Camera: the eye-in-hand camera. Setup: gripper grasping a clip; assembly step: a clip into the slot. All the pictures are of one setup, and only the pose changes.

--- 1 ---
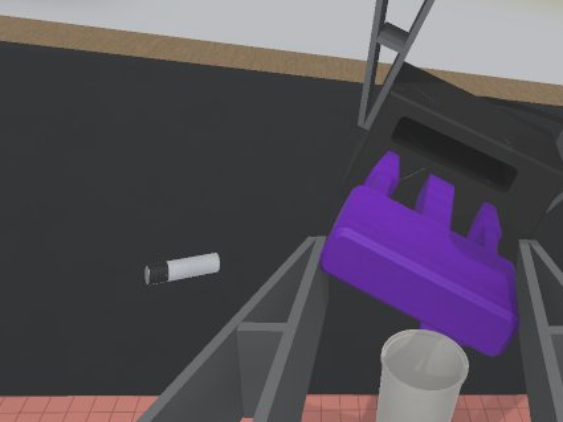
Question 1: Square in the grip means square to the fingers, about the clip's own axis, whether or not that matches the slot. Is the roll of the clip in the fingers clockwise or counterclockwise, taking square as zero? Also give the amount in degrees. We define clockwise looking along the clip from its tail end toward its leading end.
27° clockwise
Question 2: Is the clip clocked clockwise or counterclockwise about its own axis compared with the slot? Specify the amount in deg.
2° clockwise
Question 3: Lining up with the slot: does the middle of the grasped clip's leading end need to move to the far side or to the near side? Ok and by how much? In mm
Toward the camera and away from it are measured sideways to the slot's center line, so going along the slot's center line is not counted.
3 mm to the near side
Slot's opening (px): (454, 155)

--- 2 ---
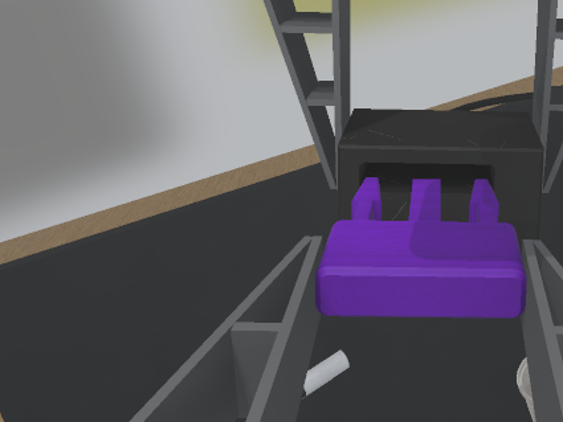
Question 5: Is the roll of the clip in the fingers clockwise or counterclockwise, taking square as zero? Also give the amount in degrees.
0°
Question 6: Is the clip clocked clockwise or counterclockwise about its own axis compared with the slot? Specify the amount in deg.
0°
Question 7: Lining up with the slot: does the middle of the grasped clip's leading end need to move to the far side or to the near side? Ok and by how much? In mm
0 mm
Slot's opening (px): (427, 178)

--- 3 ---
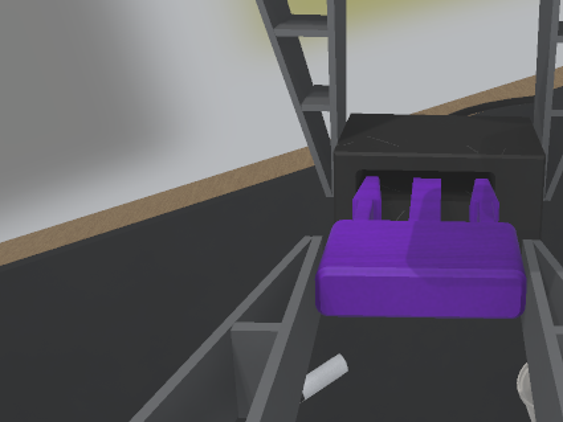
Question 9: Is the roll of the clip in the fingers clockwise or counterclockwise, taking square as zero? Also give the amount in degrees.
0°
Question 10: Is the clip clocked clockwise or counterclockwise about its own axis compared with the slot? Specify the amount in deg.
0°
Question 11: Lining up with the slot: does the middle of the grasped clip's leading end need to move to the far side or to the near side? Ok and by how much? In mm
0 mm
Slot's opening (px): (425, 185)

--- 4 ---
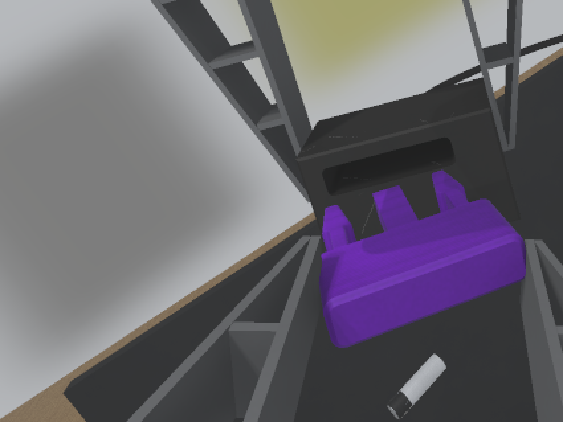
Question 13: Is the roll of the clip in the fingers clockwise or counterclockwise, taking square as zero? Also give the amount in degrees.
15° counterclockwise
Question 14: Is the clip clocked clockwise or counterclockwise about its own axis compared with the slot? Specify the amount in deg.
2° clockwise
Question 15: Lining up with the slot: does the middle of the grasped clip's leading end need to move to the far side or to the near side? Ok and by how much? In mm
3 mm to the near side
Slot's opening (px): (388, 166)

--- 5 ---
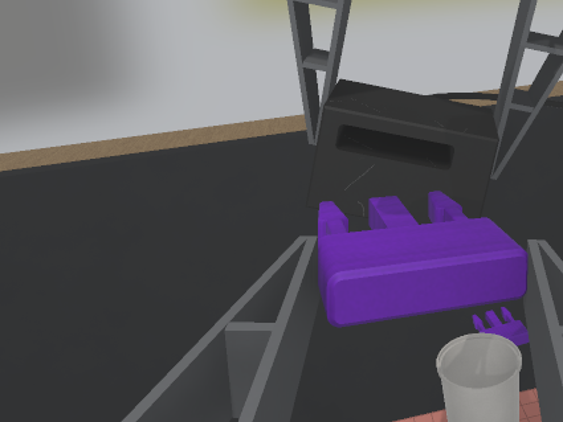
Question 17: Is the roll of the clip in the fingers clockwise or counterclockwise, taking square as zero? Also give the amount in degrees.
1° counterclockwise
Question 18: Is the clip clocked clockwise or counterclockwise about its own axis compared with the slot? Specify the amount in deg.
10° counterclockwise
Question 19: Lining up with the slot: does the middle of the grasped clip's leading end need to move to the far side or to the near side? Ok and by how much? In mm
3 mm to the near side
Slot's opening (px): (395, 147)

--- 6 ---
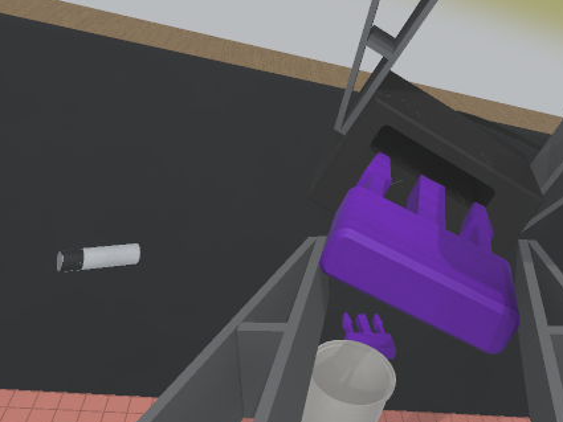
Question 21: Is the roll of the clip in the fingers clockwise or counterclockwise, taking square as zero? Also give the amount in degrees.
28° clockwise
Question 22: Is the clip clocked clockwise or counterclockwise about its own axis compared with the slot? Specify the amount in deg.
5° counterclockwise
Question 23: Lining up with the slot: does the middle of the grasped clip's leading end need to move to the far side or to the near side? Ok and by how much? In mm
2 mm to the near side
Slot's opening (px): (433, 169)

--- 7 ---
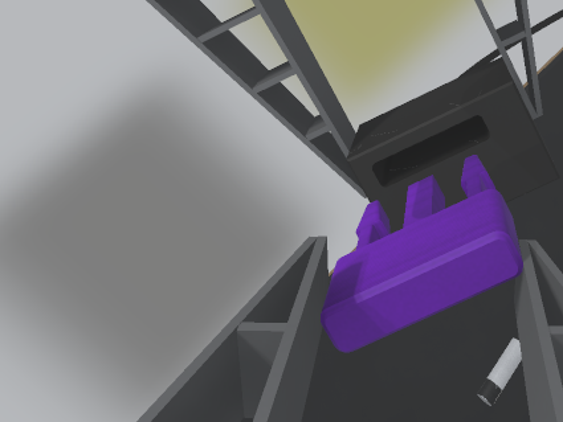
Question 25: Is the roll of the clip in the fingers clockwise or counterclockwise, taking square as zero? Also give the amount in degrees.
28° counterclockwise
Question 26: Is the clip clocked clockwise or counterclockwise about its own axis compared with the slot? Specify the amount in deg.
0°
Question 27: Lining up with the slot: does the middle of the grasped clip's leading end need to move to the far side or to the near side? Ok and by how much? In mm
0 mm
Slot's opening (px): (430, 151)

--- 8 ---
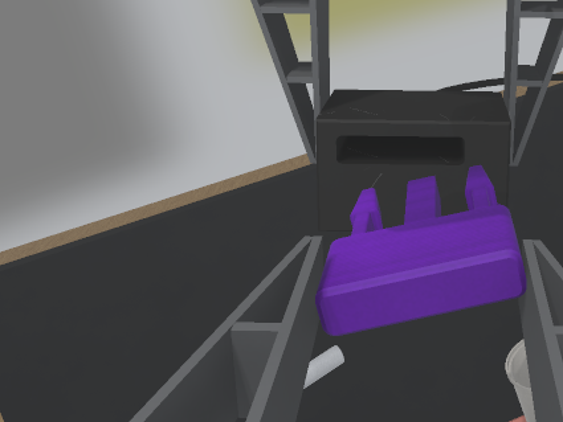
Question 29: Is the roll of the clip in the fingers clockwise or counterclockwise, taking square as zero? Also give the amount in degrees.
14° counterclockwise
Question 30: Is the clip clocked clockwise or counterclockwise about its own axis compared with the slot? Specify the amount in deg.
13° counterclockwise
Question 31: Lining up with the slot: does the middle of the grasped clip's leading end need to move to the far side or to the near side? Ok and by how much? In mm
2 mm to the near side
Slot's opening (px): (400, 150)
